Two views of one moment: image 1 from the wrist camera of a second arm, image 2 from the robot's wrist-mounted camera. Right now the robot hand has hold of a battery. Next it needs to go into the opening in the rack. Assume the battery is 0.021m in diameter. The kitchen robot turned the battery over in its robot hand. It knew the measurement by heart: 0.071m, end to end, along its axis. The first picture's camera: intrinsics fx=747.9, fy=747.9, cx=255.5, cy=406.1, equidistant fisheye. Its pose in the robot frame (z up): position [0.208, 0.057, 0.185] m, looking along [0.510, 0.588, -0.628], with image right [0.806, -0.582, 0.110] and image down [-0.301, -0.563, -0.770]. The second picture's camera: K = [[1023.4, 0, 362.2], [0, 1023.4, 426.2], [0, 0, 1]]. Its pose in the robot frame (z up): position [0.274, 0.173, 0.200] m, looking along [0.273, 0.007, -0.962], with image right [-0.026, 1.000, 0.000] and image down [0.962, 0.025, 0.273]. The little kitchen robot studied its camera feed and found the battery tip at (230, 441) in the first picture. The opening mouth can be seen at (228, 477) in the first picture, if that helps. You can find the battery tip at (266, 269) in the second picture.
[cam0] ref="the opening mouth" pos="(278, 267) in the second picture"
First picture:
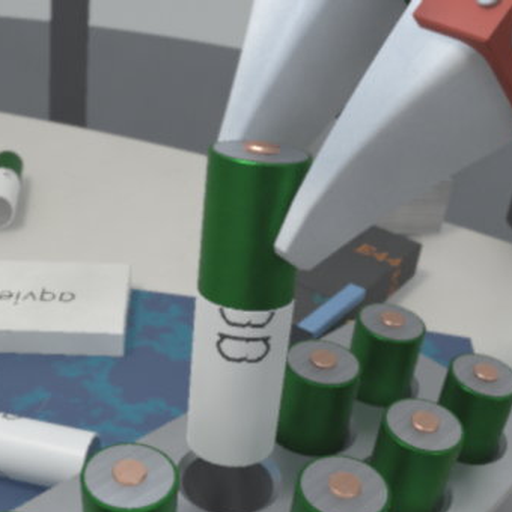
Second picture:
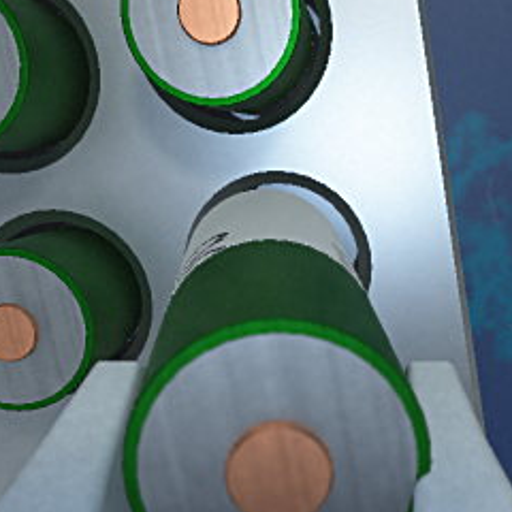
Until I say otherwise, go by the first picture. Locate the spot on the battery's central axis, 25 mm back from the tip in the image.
(239, 349)

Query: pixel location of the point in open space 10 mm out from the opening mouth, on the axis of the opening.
(232, 448)

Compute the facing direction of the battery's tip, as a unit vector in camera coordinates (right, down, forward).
[-0.10, 0.84, 0.53]

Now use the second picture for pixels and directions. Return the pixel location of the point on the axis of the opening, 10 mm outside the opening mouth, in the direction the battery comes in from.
(272, 276)

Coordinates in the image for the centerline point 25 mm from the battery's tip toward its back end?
(269, 314)

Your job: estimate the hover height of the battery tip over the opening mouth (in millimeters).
13

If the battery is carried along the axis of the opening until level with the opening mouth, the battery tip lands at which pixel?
(274, 258)

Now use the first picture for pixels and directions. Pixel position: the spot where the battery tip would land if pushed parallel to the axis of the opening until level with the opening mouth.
(225, 480)

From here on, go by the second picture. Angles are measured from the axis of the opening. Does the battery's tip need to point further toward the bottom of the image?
Yes

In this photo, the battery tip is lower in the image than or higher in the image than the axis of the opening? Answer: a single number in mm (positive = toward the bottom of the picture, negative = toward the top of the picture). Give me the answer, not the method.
-1

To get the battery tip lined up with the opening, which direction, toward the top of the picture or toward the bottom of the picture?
down

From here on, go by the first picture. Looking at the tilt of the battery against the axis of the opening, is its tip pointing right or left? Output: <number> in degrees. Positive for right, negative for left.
+1

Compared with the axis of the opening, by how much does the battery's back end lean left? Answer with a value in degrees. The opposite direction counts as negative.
+1
